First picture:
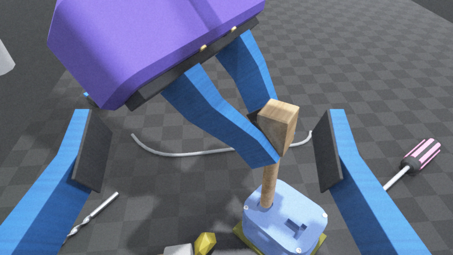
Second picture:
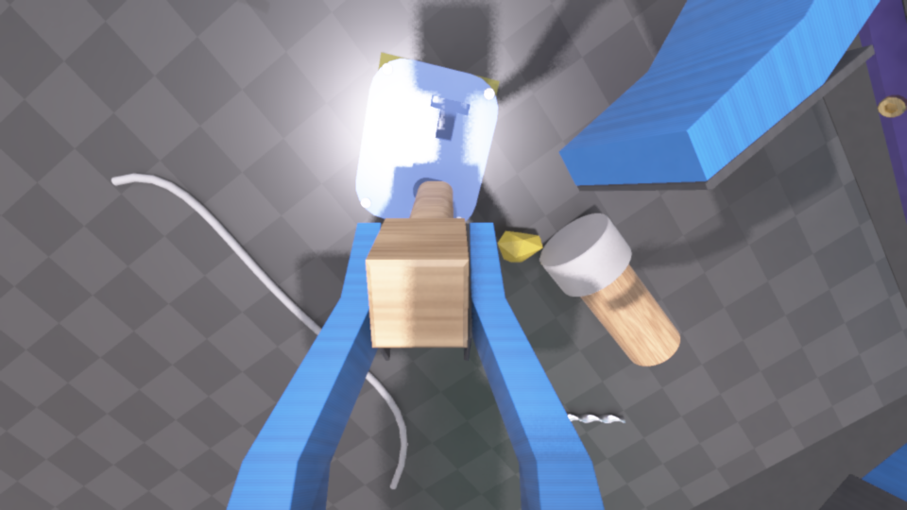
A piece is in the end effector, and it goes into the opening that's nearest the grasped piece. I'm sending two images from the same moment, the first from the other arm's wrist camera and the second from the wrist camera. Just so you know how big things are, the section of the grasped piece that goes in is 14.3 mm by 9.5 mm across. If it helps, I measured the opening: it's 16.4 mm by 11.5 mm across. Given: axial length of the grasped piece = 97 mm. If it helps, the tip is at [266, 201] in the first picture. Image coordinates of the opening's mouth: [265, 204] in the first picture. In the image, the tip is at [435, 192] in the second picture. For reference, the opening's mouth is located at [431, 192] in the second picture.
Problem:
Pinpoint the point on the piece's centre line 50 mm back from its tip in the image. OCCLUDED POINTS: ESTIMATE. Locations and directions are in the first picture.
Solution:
[272, 161]
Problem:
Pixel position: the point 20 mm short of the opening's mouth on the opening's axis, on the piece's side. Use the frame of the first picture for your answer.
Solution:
[267, 191]
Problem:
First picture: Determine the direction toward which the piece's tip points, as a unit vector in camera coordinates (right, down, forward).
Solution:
[0.02, 0.77, 0.64]
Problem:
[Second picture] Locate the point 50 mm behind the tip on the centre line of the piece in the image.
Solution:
[429, 232]
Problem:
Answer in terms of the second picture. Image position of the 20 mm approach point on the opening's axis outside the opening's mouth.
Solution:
[431, 202]
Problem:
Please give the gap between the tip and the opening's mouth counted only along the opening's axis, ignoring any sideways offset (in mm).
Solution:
8.3 mm
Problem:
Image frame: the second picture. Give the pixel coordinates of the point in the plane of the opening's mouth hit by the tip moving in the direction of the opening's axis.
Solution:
[435, 188]
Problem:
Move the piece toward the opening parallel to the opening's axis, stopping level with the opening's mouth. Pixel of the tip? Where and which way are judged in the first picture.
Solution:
[265, 206]
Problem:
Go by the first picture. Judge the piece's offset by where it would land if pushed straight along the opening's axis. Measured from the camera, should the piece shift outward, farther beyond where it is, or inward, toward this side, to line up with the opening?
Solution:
Outward
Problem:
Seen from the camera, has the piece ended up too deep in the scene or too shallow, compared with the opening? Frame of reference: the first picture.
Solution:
Too shallow
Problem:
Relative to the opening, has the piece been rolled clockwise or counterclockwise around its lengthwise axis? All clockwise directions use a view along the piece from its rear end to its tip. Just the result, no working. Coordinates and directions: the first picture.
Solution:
Counterclockwise
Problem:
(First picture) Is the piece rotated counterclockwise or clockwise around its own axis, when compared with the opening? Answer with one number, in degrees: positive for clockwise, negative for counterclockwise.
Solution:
-13
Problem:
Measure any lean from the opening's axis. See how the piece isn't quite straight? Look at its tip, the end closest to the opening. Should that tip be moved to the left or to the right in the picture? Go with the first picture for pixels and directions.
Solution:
Left
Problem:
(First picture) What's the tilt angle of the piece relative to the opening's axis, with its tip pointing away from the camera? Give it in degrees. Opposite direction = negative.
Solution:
-3
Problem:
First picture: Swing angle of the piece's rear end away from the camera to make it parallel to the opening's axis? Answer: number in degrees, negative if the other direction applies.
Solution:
-3
